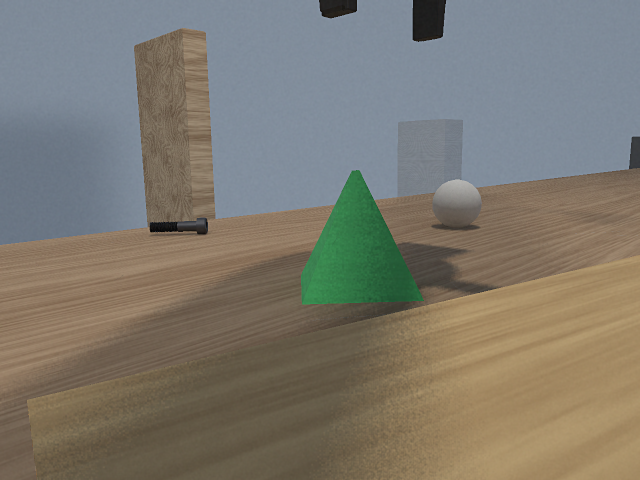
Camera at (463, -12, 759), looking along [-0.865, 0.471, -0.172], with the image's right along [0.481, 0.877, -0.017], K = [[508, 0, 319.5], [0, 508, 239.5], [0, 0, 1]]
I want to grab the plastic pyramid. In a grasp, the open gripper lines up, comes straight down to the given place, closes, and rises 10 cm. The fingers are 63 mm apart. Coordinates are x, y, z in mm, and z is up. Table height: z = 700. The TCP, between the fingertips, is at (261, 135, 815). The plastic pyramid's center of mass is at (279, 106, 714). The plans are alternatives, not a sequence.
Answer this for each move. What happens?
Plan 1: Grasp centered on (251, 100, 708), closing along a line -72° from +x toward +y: It slips out as the fingers close.
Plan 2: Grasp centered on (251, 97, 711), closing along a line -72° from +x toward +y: It slips out as the fingers close.
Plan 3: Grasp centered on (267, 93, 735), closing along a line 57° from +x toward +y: It's held firmly, and lifts cleanly.
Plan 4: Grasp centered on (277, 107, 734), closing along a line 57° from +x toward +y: It's held firmly, and lifts cleanly.
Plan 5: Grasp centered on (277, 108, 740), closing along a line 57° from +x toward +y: It's held firmly, and lifts cleanly.
